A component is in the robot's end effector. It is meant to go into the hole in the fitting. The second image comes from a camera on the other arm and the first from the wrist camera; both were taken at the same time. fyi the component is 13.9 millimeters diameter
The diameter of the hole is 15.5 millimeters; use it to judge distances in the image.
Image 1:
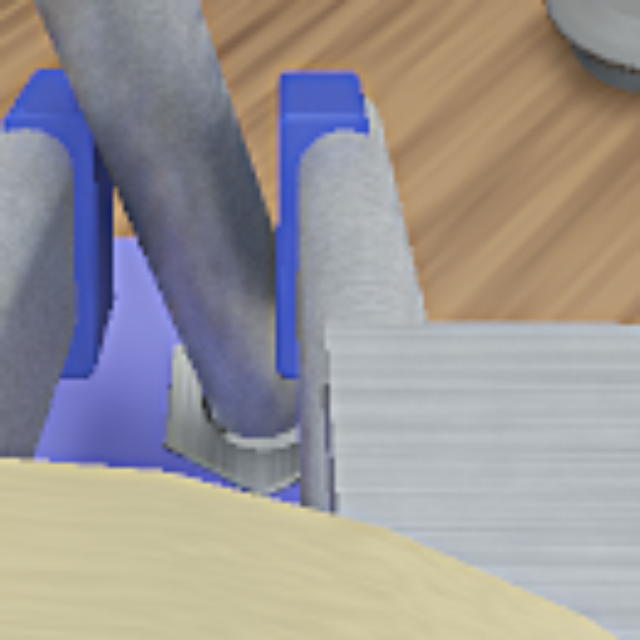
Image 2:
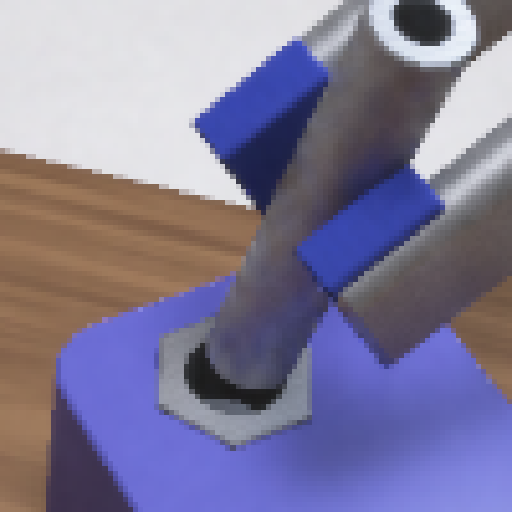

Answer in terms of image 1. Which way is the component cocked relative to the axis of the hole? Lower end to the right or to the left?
right
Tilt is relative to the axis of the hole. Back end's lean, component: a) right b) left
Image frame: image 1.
b
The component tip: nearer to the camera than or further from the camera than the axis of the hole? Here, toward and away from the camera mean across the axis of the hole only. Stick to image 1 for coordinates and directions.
nearer
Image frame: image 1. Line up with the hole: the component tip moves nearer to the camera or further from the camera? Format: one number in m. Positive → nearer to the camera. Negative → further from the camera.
-0.0021
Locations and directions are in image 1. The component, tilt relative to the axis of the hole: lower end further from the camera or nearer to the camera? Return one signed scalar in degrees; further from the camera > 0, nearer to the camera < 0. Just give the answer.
3
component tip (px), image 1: (264, 384)
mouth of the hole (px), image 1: (265, 392)
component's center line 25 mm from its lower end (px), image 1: (217, 262)
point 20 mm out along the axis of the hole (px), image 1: (260, 288)
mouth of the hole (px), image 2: (235, 374)
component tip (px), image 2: (250, 350)
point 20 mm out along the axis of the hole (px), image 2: (252, 288)
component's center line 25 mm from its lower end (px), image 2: (299, 258)
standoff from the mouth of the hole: 0.0047 m
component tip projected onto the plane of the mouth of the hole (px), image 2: (247, 369)
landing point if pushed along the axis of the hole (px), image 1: (265, 408)
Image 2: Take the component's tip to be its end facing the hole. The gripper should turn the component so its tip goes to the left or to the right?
So the tip goes to the right.
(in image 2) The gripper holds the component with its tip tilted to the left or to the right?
The tip is tilted to the left.
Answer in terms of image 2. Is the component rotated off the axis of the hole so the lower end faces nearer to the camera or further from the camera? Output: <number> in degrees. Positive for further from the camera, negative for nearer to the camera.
5
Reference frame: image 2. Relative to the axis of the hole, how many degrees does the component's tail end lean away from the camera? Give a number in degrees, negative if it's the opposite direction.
-5
